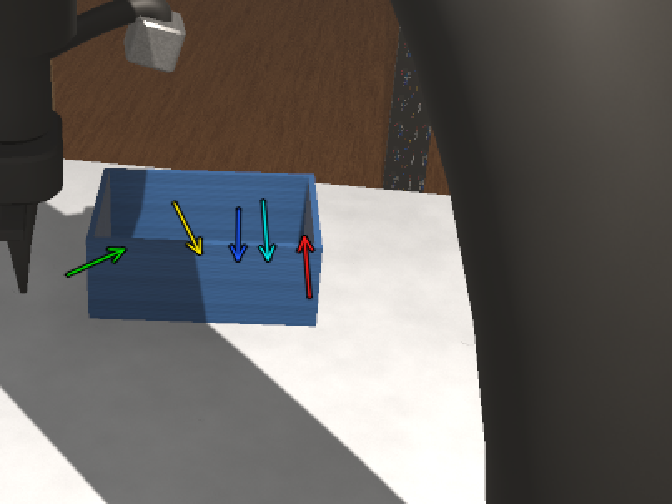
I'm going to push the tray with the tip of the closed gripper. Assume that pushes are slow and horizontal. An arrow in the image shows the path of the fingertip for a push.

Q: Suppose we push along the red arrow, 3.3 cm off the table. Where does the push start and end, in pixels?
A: From (309, 297) to (304, 237)

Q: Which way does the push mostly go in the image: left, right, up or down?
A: up

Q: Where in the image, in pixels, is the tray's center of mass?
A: (205, 253)

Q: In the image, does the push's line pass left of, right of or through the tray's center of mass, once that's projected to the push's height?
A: Right of it

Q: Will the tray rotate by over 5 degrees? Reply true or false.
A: true
